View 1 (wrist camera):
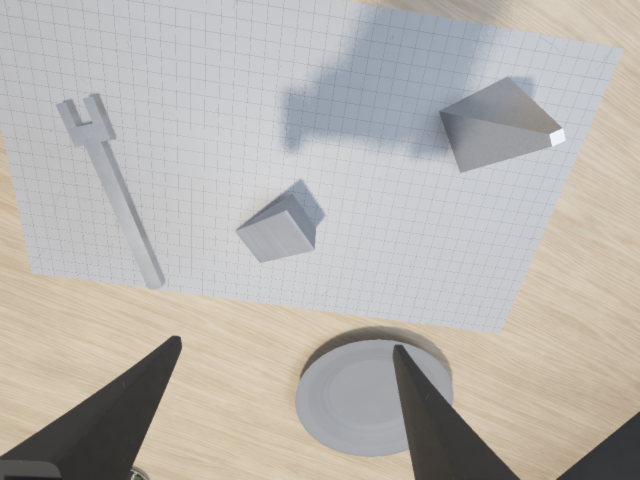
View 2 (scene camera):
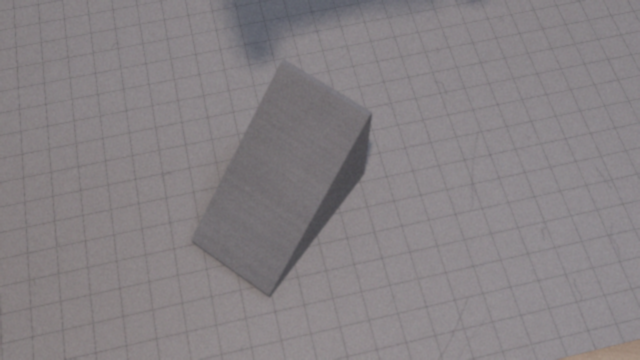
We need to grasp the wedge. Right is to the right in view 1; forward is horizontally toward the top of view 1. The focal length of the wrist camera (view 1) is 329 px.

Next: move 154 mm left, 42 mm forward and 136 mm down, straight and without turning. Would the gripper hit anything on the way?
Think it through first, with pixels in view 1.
Path of the gripper's tip: (287, 346) to (89, 169)
Height above the table: 170 mm to 34 mm
Nothing is in the way.
Answer: No

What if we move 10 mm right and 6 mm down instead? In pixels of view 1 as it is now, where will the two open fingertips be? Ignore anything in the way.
(213, 332) and (416, 340)

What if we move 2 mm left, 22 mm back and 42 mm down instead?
(216, 322) and (370, 328)

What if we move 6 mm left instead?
(165, 341) and (377, 350)

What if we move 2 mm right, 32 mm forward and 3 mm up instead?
(166, 270) and (408, 279)

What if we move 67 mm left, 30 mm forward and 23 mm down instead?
(29, 243) and (224, 251)

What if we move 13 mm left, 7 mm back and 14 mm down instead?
(167, 333) and (355, 341)

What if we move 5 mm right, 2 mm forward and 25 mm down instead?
(215, 301) and (394, 308)
